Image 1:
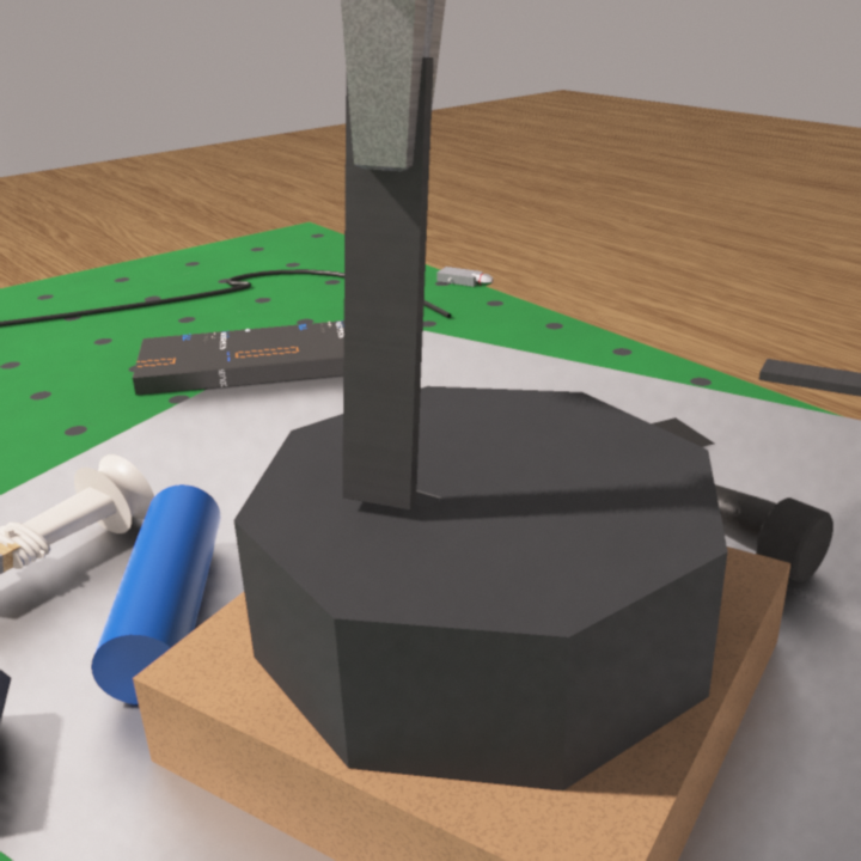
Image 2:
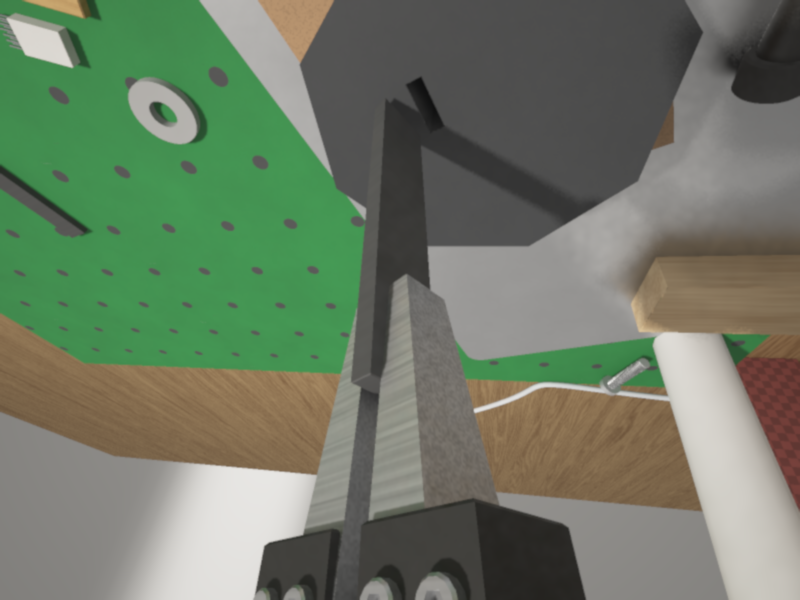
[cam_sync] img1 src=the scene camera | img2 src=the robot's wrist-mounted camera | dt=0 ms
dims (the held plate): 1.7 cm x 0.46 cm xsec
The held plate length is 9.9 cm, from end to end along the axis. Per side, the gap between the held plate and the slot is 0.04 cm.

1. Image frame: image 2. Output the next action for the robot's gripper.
Swing the held plate's back end 6.0° to the left and 4.3° further from the camera, pivoting on its tip. Twist it 13.8° clockwise, as seen from its back end. Move the held plate 8.0 mm to the right and 5.4 mm nearer to the camera. Then push it straight in.
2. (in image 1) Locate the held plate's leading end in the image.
(379, 500)
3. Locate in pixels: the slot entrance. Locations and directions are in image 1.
(404, 493)
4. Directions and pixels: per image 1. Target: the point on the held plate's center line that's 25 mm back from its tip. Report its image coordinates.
(381, 401)
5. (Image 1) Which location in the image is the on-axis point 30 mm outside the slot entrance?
(398, 382)
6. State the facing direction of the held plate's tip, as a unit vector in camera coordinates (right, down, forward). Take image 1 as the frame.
[-0.04, 0.93, 0.36]
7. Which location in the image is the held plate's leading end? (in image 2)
(398, 121)
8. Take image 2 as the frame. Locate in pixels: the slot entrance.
(426, 106)
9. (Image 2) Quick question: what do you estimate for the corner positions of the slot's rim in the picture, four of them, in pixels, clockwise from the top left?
(405, 84), (421, 76), (444, 126), (430, 133)
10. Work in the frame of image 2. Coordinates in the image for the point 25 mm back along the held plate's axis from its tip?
(398, 162)
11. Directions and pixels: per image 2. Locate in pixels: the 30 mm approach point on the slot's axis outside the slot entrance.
(417, 160)
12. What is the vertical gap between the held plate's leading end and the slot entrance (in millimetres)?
3.0
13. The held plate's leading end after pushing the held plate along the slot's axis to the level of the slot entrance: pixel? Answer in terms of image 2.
(399, 117)
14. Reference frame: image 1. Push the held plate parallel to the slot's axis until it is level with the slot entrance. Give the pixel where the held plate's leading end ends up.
(380, 511)
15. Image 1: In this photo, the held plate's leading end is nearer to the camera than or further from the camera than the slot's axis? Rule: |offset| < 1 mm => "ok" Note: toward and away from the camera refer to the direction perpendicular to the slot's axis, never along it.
nearer
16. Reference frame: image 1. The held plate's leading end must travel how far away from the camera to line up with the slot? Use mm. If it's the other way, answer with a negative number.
7.4
